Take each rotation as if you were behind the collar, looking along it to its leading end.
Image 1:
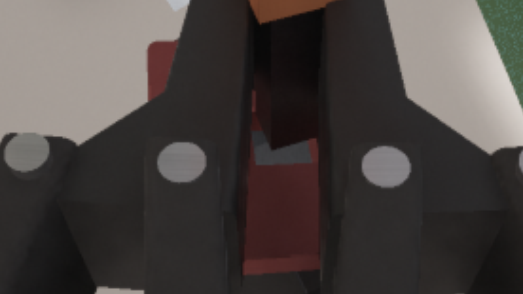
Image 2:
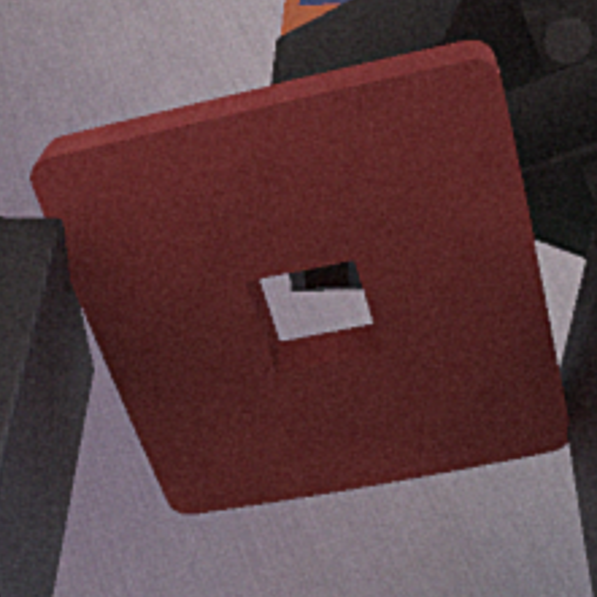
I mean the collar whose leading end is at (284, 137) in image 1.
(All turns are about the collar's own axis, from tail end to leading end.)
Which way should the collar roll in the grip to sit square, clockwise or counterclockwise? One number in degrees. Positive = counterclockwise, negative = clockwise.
-15

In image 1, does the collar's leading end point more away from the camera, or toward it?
Toward
